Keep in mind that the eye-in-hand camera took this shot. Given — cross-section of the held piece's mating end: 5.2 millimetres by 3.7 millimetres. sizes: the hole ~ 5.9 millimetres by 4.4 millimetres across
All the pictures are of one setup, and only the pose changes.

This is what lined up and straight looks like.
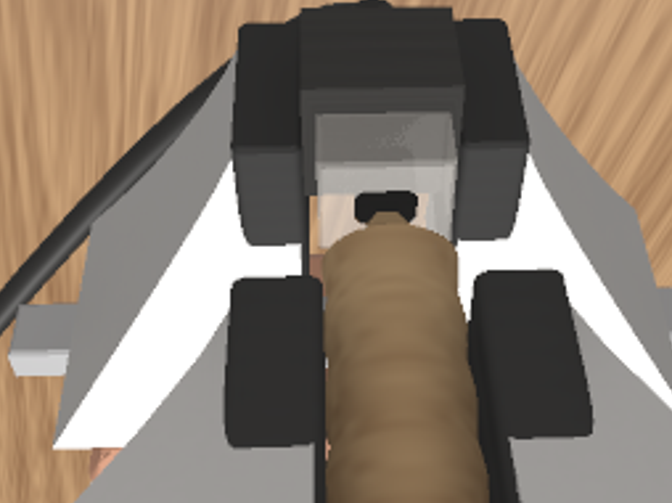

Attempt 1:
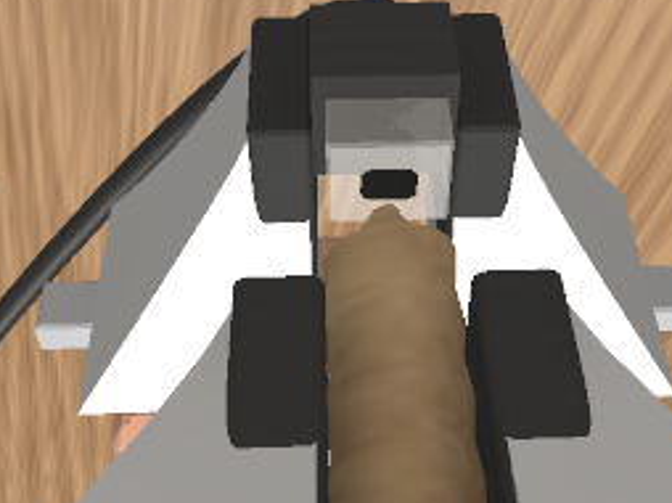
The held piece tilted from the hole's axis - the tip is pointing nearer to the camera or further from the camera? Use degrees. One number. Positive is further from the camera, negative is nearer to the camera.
-4

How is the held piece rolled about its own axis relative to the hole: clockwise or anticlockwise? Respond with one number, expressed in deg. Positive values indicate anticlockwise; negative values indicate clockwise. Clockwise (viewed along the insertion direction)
32

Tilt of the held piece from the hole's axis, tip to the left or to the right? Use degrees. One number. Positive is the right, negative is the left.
0

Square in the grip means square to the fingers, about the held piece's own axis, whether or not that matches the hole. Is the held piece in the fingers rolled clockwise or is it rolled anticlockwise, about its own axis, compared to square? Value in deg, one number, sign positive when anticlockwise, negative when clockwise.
32
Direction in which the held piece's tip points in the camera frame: [-0.05, -0.73, 0.69]

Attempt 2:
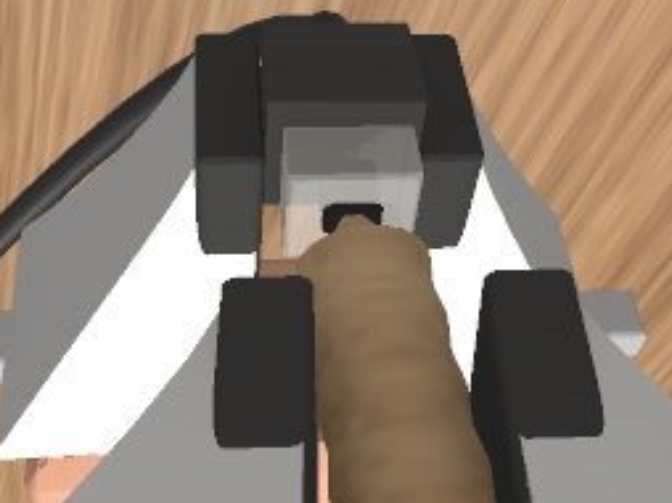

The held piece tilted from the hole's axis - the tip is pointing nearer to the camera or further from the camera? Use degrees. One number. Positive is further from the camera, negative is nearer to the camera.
1

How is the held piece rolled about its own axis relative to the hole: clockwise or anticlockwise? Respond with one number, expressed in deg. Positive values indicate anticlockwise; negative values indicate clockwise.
-1

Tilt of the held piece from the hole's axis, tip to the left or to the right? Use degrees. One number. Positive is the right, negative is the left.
-3

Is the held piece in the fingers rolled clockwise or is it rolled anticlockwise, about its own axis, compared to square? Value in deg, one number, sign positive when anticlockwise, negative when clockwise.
-6
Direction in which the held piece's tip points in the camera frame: [-0.17, -0.65, 0.74]

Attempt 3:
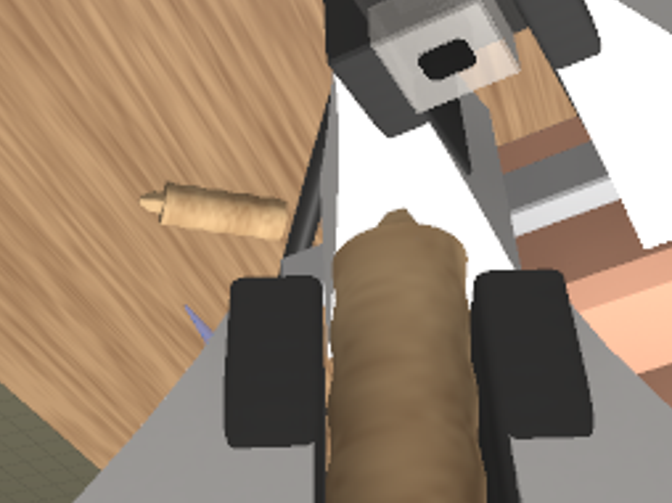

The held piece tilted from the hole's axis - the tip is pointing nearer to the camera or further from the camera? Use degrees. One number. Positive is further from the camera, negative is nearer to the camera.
-1

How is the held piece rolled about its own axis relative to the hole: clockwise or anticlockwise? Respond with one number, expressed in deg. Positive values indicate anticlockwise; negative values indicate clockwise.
-2

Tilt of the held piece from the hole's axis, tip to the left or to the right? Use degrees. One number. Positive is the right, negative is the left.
2

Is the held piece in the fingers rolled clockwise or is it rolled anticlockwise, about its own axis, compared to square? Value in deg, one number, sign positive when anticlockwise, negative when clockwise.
26
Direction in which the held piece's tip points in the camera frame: [0.00, -0.69, 0.73]

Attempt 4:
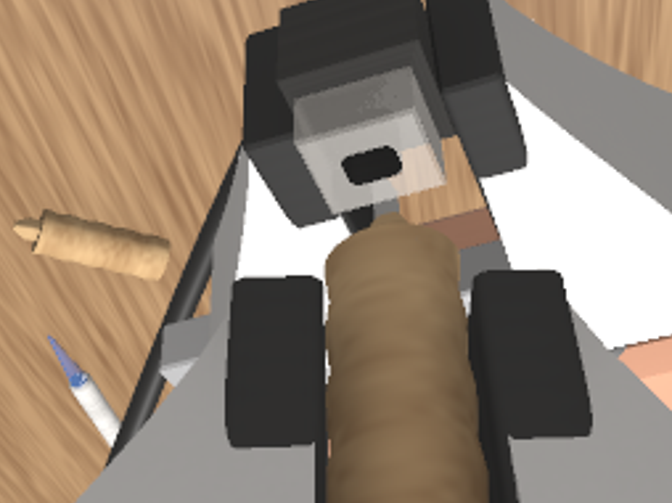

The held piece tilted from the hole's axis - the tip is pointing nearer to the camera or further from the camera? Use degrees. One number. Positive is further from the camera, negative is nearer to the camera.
1

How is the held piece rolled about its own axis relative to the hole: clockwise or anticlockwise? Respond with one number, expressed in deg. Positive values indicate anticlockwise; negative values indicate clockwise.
0

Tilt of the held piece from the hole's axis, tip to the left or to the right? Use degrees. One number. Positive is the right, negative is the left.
0

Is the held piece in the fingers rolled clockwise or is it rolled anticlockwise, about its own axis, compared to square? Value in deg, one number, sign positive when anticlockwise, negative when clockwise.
19
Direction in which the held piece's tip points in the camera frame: [-0.04, -0.66, 0.75]

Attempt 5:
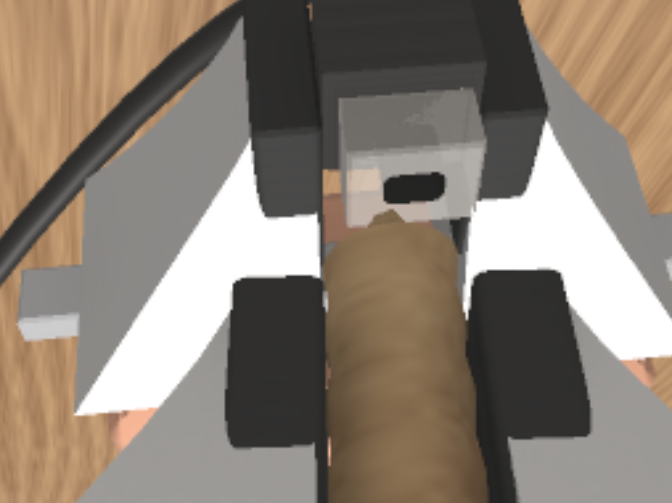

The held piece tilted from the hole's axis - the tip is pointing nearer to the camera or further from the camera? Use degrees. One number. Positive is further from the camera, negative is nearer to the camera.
8

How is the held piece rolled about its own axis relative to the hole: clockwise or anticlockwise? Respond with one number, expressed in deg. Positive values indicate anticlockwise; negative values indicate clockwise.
30

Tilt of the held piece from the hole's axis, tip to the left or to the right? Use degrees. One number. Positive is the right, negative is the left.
3

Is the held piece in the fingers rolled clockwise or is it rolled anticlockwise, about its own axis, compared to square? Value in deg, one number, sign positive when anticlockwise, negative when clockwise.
30
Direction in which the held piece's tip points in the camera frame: [-0.04, -0.67, 0.74]

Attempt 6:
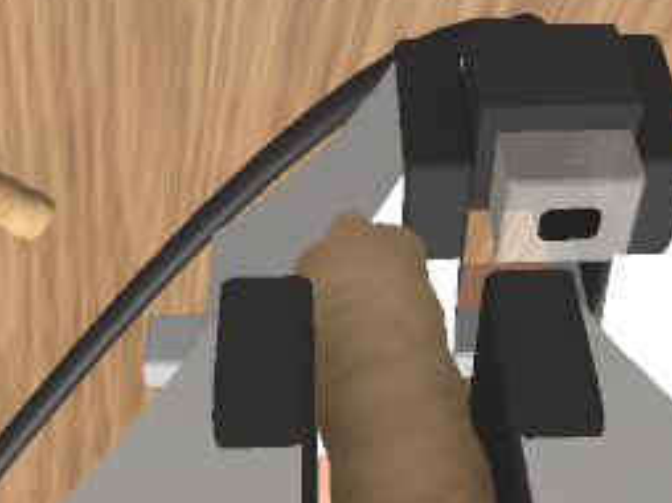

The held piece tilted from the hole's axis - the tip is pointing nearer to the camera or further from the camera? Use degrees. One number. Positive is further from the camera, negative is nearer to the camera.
-3

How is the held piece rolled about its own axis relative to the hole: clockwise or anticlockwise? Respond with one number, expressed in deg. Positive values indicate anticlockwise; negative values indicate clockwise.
23

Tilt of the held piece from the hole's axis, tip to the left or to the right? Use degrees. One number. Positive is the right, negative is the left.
-8

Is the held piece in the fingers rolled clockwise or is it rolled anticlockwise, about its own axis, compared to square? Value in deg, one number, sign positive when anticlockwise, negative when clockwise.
23
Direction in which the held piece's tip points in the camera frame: [-0.19, -0.68, 0.71]

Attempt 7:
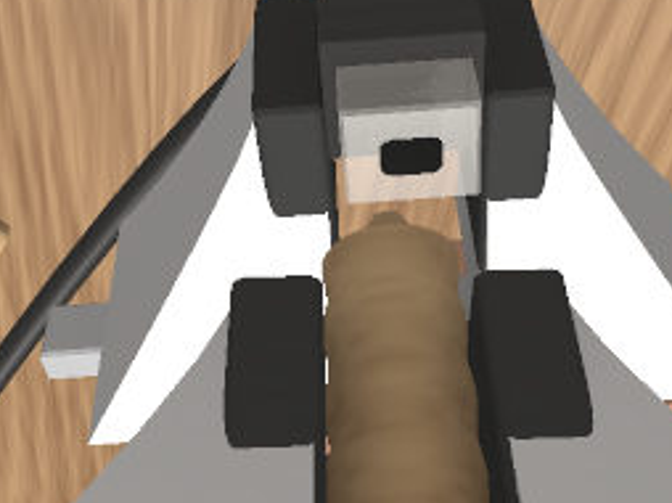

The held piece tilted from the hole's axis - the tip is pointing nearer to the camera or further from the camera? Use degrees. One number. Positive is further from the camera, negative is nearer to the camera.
-3

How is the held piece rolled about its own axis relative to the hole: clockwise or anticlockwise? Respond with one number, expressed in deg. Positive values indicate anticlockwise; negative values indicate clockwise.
6

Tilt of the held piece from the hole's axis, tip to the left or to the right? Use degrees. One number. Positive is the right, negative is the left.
1

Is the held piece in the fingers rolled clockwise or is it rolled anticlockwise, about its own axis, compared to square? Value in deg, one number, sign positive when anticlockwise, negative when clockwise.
9
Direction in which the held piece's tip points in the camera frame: [-0.04, -0.67, 0.74]
